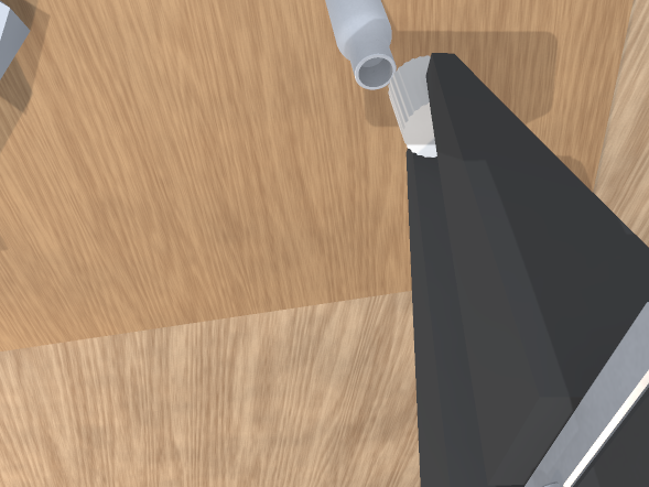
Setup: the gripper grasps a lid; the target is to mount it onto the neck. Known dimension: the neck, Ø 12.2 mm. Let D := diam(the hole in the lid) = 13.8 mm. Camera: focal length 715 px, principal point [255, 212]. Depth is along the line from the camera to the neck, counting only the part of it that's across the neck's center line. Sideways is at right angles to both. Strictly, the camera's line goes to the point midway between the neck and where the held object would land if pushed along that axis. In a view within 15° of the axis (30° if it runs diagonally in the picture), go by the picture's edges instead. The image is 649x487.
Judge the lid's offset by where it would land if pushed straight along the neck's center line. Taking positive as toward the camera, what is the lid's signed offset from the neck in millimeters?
+1.2 mm
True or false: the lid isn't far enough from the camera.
True
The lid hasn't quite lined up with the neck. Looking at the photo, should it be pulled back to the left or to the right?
It should be pulled back to the left.
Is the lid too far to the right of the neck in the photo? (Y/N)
Y
